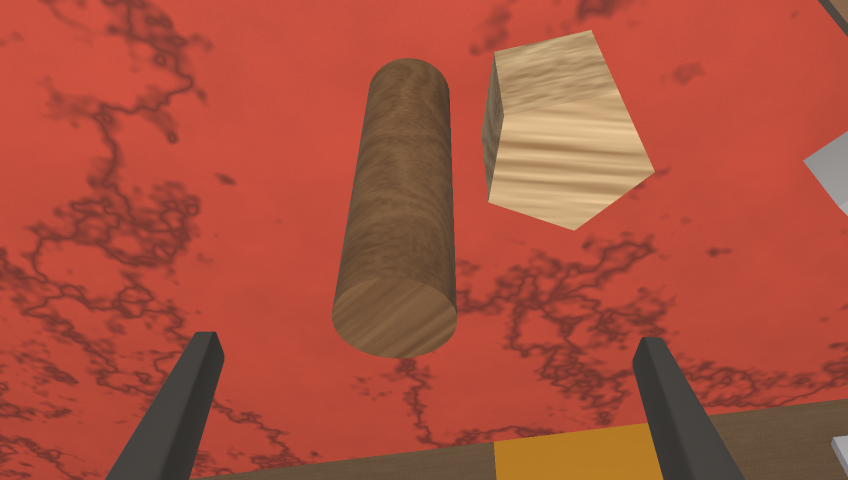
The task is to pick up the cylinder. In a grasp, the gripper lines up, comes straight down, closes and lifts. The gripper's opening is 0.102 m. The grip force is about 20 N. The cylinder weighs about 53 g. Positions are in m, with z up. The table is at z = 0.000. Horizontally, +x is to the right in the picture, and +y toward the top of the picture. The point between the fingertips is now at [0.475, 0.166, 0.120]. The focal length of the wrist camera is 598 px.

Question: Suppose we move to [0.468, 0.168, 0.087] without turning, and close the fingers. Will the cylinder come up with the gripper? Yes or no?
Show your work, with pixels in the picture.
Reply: Open fingertips: [223, 242] and [583, 247]
Their height above the table: 0.087 m
Way in: clear.
The fingers overlap it by 0.026 m from their tips.
Width at the pads: 0.031 m
Once gripped, the pads press on it head-on.
Weight: about 53 g
Center of mass: [403, 184], 0.002 m horizontally from the middle of where it's gripped
The pads can hold that.
Answer: Yes

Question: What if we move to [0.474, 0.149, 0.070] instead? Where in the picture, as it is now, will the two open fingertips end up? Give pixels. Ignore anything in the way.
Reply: [267, 251] and [580, 255]

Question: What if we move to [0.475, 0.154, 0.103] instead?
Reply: [245, 319] and [612, 324]

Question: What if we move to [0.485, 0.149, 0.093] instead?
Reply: [290, 305] and [633, 310]

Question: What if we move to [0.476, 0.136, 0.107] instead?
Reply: [256, 371] and [602, 375]

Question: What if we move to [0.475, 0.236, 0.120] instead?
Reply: [122, 84] and [739, 90]

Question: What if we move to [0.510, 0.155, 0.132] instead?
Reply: [359, 410] and [781, 416]
